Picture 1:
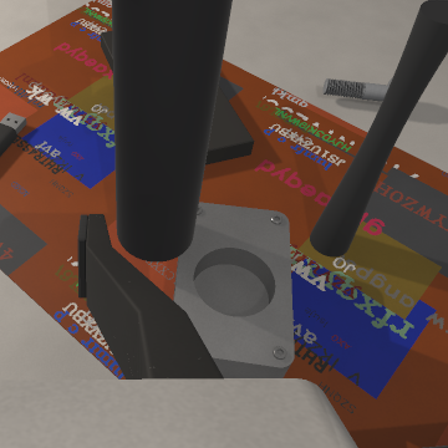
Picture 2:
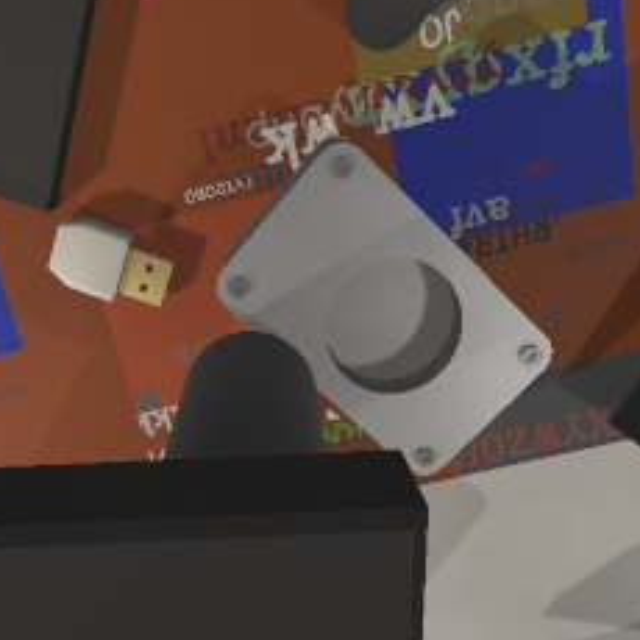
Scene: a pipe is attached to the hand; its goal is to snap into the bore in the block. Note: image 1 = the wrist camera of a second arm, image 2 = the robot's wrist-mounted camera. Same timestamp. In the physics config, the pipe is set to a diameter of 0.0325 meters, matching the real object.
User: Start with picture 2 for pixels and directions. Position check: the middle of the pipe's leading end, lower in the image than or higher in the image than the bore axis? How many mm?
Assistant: lower, 15.6 mm
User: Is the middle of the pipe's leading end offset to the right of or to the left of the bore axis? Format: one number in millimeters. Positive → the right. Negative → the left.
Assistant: -34.5
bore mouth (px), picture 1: (234, 280)
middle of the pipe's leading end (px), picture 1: (155, 230)
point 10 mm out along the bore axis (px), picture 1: (238, 267)
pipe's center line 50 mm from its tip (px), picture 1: (161, 144)
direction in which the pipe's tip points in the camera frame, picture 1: [0.02, 0.62, 0.79]
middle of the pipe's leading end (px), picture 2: (250, 398)
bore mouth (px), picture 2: (393, 327)
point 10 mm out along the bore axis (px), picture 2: (398, 337)
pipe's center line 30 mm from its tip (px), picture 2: (247, 438)
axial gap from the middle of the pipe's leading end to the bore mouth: 7.1 mm
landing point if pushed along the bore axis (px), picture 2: (250, 390)
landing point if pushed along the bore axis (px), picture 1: (154, 239)
